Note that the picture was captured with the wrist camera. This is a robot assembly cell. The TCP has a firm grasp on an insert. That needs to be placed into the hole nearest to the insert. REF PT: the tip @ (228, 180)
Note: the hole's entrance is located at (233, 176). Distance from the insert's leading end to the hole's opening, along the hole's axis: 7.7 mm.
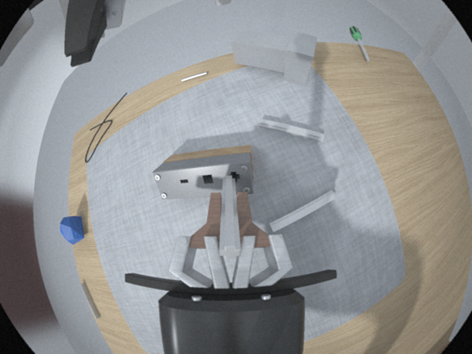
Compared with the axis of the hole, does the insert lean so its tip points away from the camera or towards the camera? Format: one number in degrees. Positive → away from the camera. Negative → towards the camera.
2

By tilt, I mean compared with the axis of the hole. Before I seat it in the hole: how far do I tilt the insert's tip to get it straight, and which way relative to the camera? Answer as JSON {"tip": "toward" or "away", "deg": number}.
{"tip": "toward", "deg": 2}

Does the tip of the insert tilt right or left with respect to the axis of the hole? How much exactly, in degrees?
Left, 7°

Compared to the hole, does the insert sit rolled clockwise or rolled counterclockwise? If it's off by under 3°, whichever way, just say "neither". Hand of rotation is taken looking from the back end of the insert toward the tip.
Clockwise

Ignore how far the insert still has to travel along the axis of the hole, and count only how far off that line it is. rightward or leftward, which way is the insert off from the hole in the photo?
leftward

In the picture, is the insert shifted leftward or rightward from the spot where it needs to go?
It's shifted leftward.

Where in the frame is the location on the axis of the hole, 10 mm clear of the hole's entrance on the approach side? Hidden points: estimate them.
(232, 182)

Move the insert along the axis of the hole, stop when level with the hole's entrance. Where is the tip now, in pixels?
(229, 176)

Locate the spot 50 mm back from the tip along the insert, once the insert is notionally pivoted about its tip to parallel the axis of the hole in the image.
(218, 221)

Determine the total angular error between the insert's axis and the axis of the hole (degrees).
7°
